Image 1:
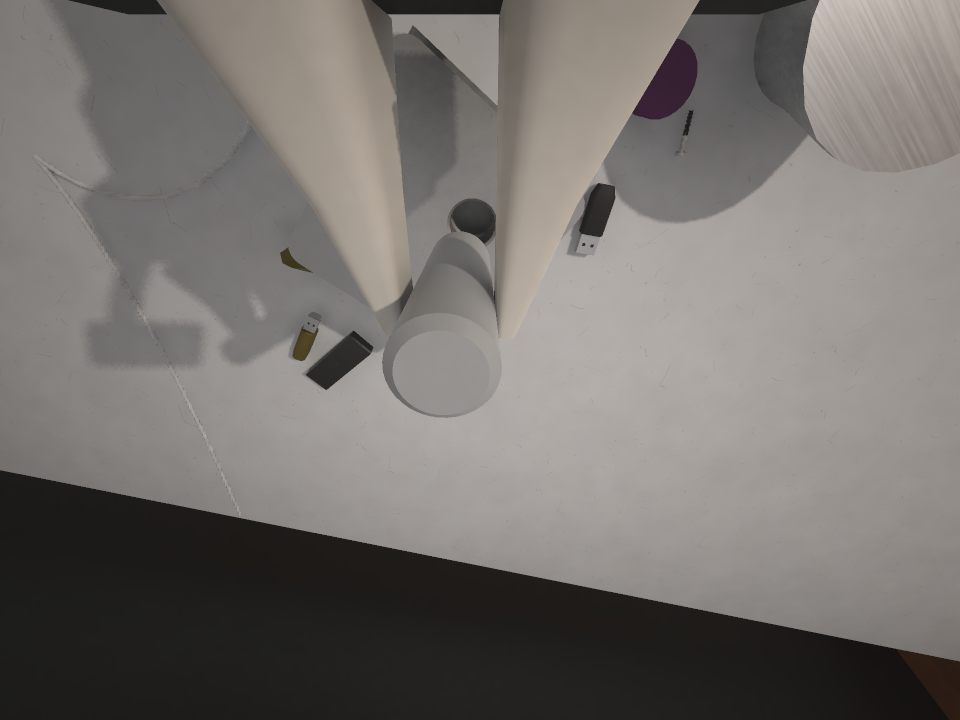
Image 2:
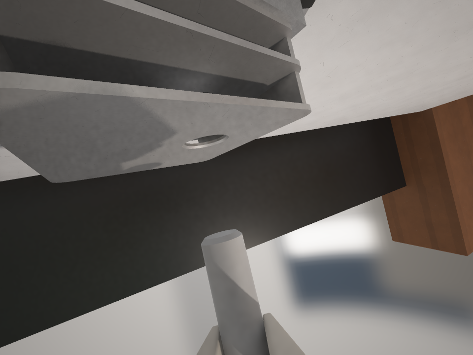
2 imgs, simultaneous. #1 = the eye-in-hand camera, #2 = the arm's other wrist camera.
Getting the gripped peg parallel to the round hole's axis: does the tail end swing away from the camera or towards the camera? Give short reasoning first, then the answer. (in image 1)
Leading end at [460, 260]
50 mm back along its center line: [451, 315]
If it were straight, that would be at [451, 338]
The difference has a component of 22.8 px towards the camera
At about 3.97 px/mm, that's 22.8 / 3.97 = 5.7 mm
Its tail end leans asin(5.7 / 50) = 7° that way, so its leading end points away from the camera
So: Away
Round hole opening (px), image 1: [472, 225]
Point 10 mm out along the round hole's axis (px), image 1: [471, 232]
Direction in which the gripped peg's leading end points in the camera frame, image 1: [-0.01, -0.46, 0.89]
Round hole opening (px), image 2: [205, 142]
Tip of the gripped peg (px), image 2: [220, 234]
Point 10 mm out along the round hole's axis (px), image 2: [211, 163]
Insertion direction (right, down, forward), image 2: [-0.23, -0.97, 0.00]
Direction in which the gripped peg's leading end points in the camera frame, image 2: [-0.24, -0.96, 0.12]
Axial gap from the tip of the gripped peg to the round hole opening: 42.4 mm
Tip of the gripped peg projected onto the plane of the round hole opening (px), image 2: [199, 143]
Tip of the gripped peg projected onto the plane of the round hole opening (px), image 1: [464, 225]
